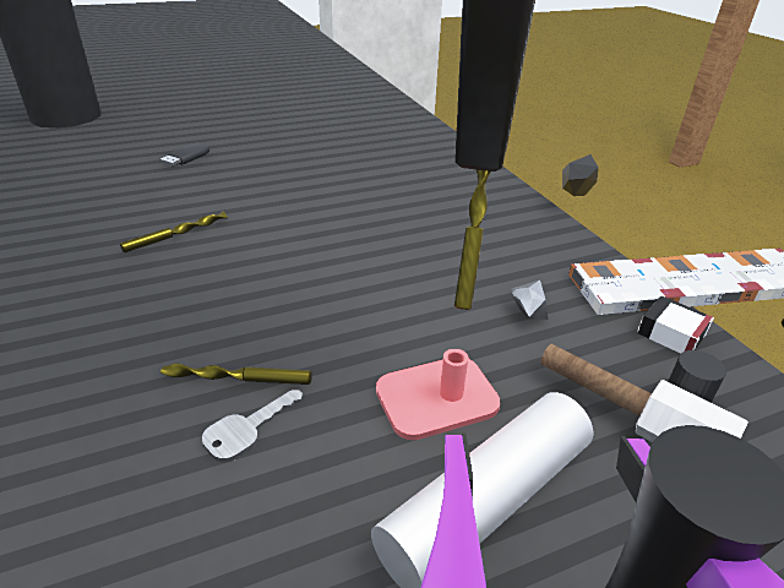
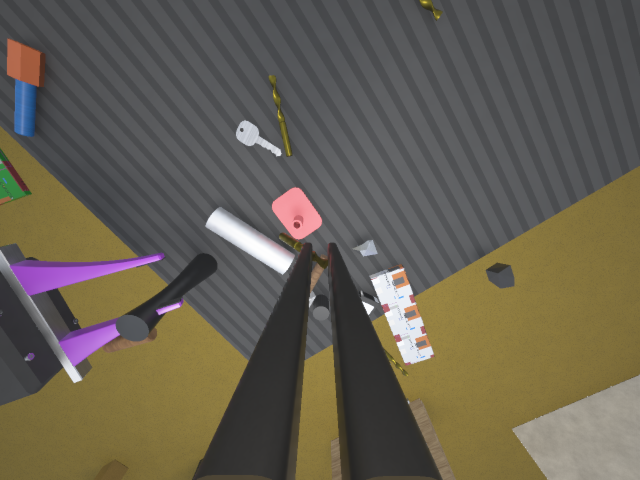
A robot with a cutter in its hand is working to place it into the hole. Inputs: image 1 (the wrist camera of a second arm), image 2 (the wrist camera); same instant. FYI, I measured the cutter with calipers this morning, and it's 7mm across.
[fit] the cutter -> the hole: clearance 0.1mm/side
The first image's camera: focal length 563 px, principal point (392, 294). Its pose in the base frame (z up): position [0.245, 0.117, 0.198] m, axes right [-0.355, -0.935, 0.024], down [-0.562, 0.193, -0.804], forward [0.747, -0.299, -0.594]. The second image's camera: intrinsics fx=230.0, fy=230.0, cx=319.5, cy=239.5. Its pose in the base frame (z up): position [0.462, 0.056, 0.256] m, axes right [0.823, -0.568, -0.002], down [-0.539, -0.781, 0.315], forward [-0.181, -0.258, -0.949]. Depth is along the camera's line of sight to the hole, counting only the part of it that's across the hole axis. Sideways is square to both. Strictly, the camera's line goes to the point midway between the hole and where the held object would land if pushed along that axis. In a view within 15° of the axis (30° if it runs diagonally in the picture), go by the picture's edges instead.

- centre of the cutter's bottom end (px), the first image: (462, 308)
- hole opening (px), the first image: (455, 357)
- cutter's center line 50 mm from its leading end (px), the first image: (481, 182)
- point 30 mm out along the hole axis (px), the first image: (462, 304)
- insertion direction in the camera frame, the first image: [-0.02, 0.80, 0.59]
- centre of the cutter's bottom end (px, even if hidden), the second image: (282, 236)
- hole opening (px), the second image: (296, 225)
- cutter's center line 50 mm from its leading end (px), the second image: (309, 253)
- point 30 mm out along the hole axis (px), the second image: (293, 233)
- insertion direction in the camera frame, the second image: [0.00, -0.31, 0.95]
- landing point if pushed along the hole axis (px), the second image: (287, 225)
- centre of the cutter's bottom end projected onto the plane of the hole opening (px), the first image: (454, 371)
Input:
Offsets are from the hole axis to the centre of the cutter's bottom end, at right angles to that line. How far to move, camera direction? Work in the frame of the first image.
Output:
9.4 mm away from the camera.
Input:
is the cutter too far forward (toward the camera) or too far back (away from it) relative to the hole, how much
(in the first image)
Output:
too far forward, 9.4 mm
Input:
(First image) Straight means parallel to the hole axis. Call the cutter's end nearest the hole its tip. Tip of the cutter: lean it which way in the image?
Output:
Right
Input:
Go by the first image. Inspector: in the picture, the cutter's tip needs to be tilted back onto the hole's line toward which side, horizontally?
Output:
Right
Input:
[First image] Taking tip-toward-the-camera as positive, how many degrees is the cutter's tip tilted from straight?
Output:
31.6 degrees
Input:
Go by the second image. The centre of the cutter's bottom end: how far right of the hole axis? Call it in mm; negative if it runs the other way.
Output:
-8.1
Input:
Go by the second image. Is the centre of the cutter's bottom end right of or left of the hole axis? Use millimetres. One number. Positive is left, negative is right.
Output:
8.1
